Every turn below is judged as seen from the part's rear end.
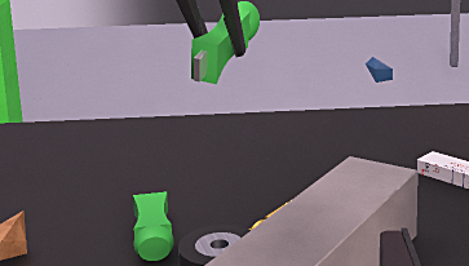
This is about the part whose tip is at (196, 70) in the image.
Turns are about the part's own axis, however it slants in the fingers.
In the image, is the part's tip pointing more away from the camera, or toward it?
Toward
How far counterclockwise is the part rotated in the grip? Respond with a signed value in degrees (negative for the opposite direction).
21
